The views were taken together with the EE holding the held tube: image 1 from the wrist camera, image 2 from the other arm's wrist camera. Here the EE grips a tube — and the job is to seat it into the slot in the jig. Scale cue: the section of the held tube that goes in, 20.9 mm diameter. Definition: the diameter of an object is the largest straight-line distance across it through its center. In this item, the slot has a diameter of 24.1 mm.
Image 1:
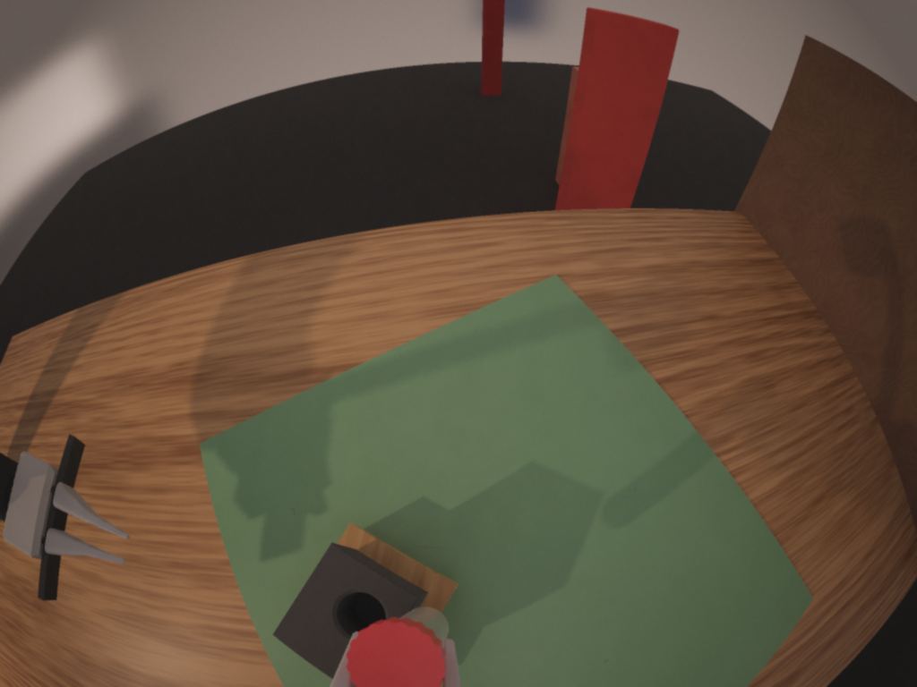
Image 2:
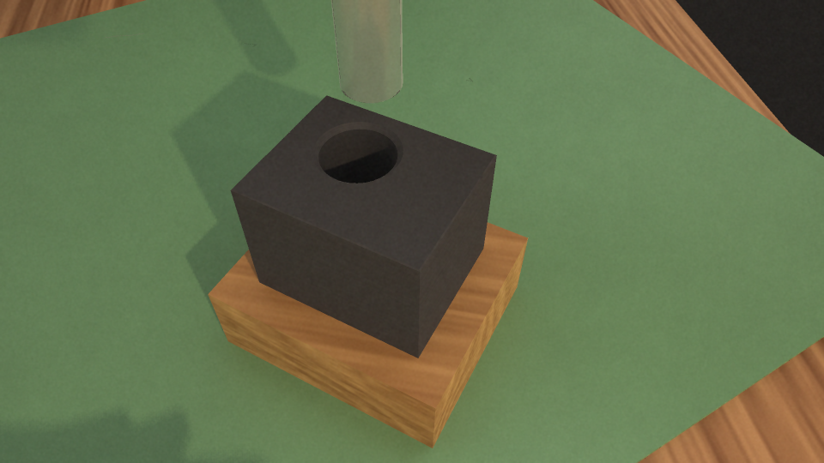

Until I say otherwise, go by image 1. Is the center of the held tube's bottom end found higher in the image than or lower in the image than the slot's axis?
lower
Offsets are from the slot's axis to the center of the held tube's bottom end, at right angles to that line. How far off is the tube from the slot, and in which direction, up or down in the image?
2.7 mm down
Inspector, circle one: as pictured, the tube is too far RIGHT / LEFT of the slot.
Right
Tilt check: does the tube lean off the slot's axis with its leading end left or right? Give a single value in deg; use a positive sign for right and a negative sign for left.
0
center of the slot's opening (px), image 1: [359, 616]
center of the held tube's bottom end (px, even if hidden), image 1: [425, 627]
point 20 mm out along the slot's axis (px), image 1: [347, 620]
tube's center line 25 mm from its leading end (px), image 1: [419, 635]
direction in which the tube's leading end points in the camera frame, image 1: [0.00, 0.56, 0.83]
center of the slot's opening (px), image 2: [357, 151]
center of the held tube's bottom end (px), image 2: [371, 85]
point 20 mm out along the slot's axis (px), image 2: [353, 97]
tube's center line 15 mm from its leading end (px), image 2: [369, 46]
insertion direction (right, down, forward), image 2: [0.00, 0.65, 0.76]
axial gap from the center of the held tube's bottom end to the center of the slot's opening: 1.1 mm
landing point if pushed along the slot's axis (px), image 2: [371, 88]
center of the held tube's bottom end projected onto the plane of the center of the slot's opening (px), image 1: [425, 627]
